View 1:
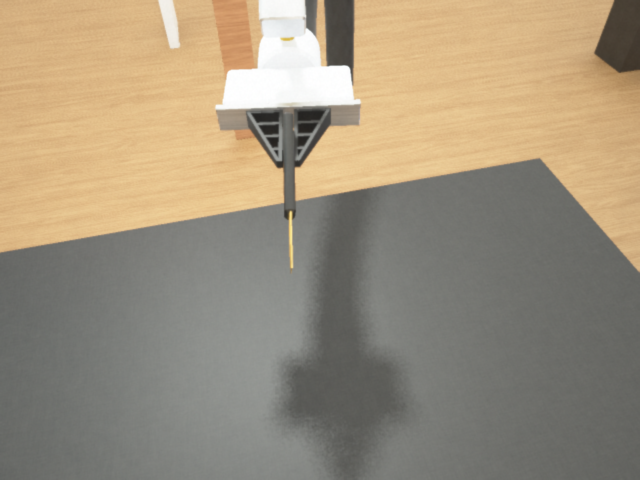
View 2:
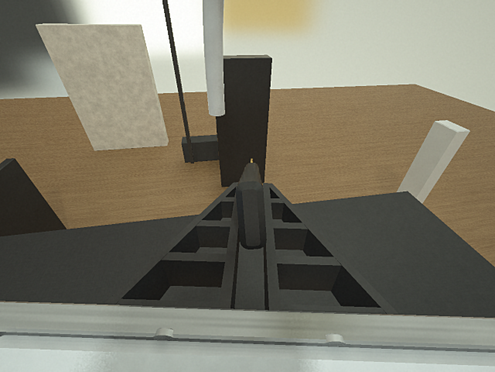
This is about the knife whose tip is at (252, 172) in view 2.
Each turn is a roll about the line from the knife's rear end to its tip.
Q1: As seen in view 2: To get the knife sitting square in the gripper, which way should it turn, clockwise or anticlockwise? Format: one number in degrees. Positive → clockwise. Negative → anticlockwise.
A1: 6
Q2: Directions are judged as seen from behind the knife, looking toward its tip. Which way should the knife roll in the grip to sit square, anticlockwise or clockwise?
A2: Clockwise
